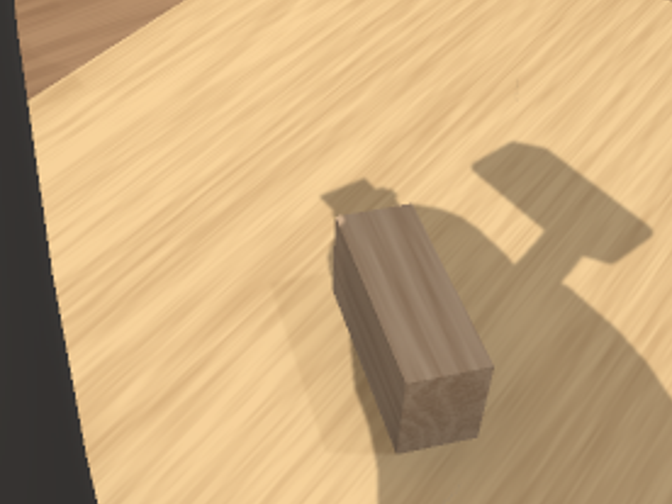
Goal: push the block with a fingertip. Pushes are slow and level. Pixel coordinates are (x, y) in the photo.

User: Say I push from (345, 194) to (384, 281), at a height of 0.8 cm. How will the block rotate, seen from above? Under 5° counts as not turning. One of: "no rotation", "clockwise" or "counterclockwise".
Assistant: no rotation
